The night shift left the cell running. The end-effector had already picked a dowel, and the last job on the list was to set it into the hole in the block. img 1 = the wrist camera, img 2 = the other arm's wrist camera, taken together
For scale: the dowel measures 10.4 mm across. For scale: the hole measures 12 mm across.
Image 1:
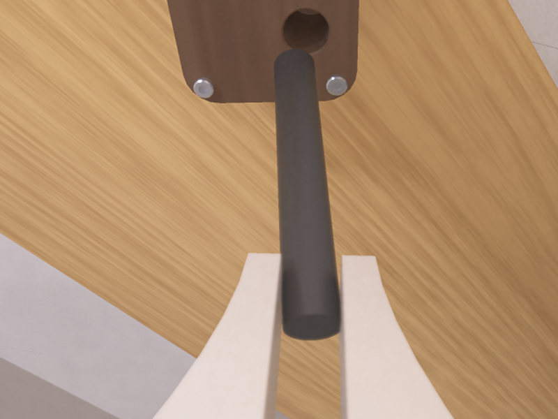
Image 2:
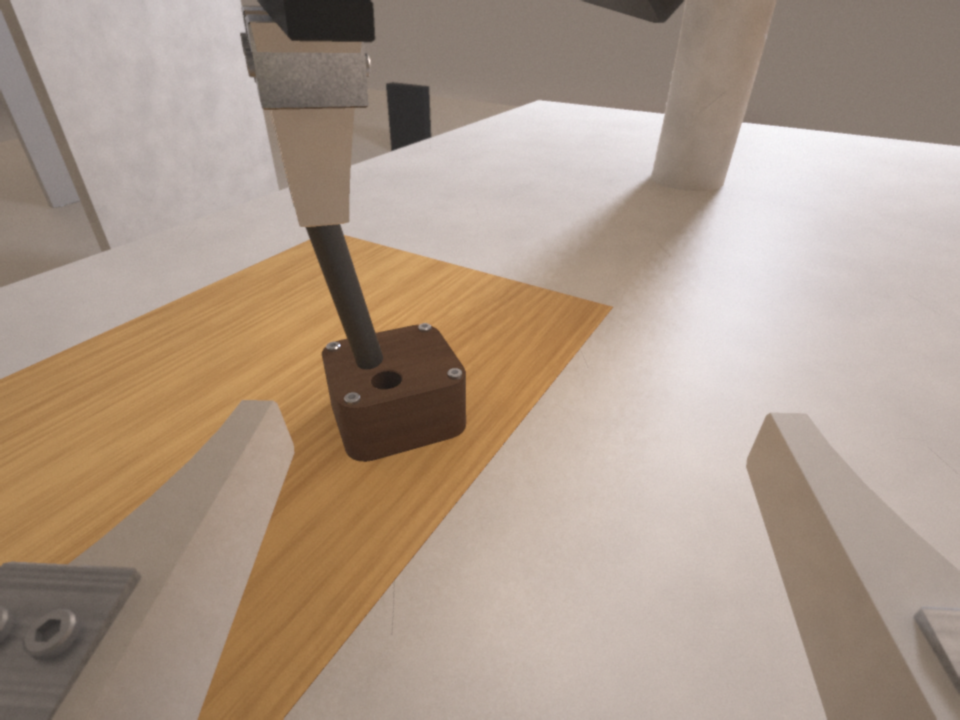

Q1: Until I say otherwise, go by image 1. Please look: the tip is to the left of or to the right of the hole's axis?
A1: left
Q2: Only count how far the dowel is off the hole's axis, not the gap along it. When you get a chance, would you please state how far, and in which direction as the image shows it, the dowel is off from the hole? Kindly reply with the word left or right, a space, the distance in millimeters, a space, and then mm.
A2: left 2 mm
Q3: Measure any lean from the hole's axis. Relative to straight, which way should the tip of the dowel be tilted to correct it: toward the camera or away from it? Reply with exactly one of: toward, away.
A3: away
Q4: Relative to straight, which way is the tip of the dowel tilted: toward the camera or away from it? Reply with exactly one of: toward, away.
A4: toward
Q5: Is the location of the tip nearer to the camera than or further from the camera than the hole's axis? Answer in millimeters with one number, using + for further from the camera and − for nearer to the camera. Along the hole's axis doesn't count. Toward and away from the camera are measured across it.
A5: 5
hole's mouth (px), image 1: (306, 32)
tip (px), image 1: (294, 66)
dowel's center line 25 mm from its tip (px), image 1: (299, 135)
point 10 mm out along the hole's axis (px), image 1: (303, 50)
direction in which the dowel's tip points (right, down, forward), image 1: [-0.03, -0.79, 0.61]
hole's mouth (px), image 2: (386, 379)
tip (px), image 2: (369, 360)
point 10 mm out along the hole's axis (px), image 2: (383, 358)
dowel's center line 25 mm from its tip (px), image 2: (352, 309)
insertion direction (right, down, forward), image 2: [-0.01, 0.82, 0.57]
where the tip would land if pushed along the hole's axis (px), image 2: (372, 378)
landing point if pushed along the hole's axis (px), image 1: (296, 50)
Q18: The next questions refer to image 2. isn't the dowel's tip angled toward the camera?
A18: no
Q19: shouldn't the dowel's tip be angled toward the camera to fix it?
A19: yes
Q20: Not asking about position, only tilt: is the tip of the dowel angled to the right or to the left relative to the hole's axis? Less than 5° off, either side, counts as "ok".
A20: right
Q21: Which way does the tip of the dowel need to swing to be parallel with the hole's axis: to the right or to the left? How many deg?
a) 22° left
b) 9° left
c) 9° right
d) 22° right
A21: b
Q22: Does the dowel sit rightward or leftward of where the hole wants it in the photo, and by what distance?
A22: Leftward, 5 mm
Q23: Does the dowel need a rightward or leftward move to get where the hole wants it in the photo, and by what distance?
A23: Rightward, 5 mm
